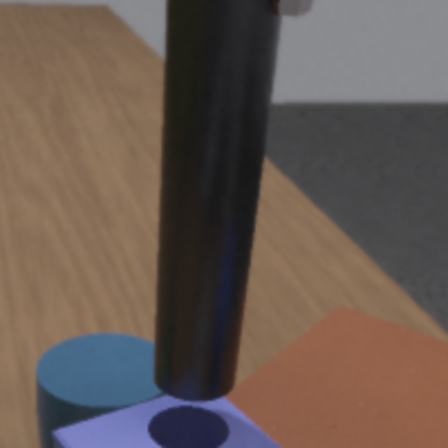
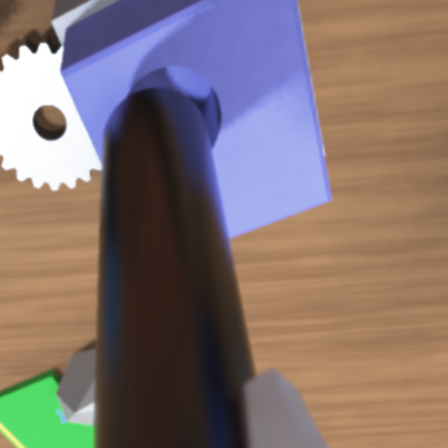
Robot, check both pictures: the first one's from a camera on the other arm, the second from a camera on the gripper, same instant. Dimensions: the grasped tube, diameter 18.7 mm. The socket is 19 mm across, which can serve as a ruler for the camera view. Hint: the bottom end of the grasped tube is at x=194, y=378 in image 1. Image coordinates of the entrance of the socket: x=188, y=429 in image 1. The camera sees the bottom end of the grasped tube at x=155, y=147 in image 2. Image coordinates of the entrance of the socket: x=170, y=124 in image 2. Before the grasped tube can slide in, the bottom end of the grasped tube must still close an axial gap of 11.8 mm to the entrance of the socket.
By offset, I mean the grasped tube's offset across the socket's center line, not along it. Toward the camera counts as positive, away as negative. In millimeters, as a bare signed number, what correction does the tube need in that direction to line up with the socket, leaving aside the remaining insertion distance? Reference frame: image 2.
-1.7
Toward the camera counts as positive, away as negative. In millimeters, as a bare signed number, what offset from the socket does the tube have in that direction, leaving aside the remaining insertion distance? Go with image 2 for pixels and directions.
1.7
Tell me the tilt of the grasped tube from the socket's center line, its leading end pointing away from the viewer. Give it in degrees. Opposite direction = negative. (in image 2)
1
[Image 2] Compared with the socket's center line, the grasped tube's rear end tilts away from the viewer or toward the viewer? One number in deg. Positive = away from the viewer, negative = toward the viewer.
-1
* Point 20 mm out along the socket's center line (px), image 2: x=175, y=178
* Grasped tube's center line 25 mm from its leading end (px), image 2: x=161, y=223
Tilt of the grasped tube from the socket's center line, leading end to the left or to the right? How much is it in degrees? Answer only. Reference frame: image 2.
1 deg left
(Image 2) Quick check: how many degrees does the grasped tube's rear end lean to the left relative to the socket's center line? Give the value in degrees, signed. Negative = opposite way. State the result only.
-1
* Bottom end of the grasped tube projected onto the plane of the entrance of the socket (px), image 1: x=191, y=420
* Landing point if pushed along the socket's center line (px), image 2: x=153, y=116
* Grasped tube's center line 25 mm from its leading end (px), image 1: x=202, y=273
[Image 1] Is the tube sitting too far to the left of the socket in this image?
No
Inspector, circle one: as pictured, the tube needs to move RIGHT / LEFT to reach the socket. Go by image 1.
Left
